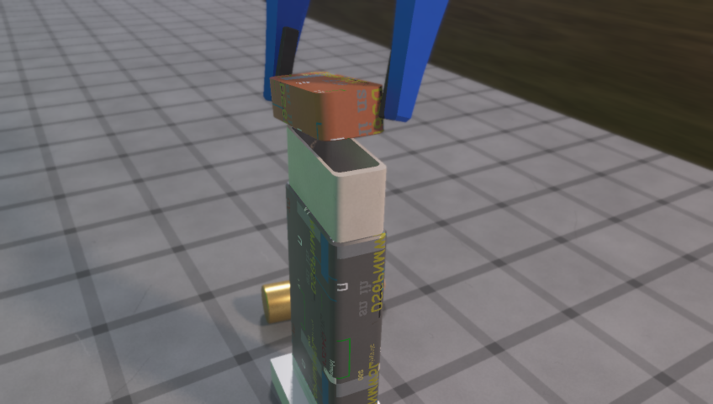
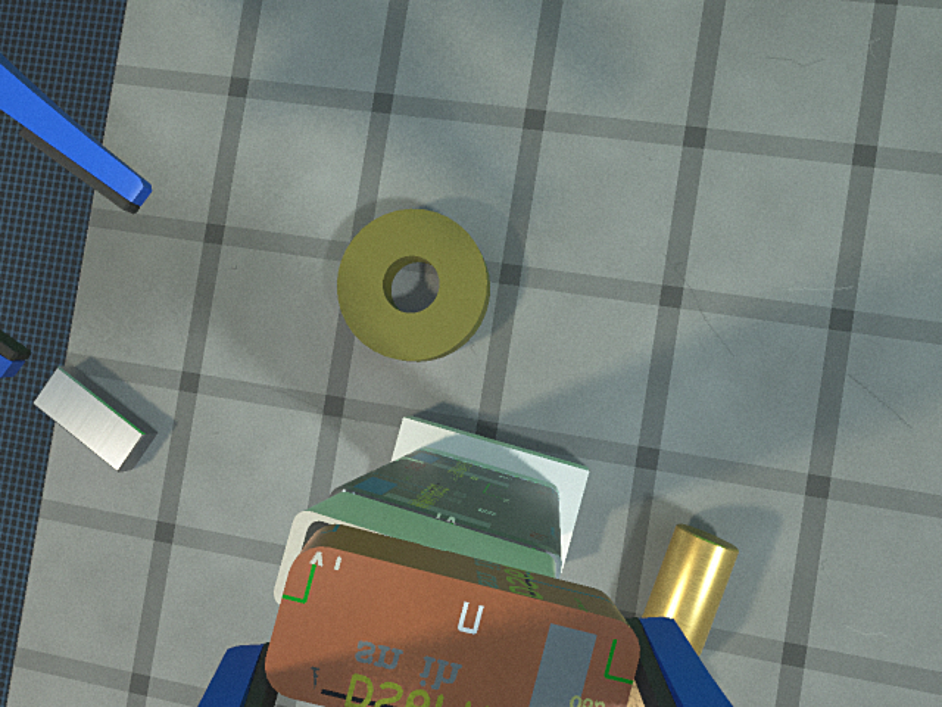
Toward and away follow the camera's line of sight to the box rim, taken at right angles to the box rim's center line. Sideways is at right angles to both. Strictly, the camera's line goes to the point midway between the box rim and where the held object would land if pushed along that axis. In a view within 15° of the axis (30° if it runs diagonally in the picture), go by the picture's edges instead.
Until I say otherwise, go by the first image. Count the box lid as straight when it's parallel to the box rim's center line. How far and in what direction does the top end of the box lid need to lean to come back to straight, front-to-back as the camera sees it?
9° toward the camera

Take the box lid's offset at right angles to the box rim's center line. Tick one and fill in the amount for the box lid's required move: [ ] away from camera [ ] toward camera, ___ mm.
Toward camera, 7.0 mm

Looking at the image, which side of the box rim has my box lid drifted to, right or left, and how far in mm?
Left, 2.5 mm

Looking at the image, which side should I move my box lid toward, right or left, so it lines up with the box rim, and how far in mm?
Right, 2.5 mm

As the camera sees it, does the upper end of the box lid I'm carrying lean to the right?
No

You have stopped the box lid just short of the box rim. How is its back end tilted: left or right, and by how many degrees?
Left, 4°

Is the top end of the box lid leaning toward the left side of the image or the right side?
Left side
